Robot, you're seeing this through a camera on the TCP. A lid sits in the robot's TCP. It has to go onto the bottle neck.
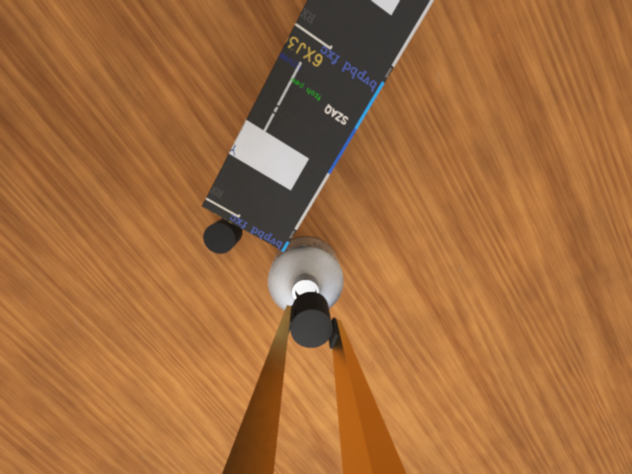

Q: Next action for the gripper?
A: Shift the lid 3 mm to the left and 4 mm toward the viewer. Then slide it straight on.
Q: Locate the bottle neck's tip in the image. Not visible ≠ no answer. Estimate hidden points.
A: (305, 292)
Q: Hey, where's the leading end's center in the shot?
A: (310, 308)
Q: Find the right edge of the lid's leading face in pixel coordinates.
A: (328, 307)
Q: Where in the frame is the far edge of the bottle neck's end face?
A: (305, 304)
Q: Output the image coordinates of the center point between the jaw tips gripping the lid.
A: (311, 318)
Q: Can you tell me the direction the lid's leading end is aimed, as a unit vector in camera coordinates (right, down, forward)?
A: [-0.05, -0.21, 0.98]
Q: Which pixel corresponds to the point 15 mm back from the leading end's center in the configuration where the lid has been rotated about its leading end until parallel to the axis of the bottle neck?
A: (310, 320)
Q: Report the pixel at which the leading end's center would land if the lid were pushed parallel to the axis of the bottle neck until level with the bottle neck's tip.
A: (310, 297)
